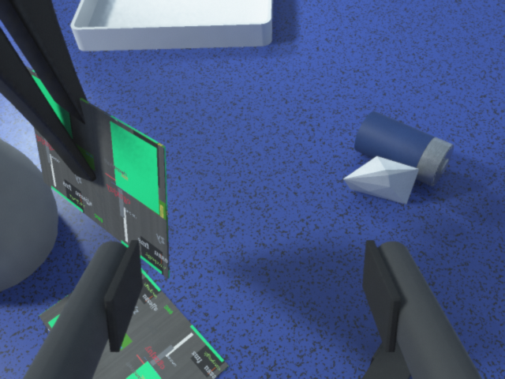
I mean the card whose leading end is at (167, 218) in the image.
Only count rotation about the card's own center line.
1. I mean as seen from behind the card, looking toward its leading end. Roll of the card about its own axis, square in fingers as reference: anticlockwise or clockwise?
anticlockwise

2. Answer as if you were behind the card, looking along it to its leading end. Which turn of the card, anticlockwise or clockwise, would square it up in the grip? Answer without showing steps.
clockwise

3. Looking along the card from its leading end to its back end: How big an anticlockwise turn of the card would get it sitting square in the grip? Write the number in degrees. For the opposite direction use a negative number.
+17

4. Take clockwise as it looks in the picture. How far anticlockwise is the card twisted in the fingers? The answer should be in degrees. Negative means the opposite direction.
-17
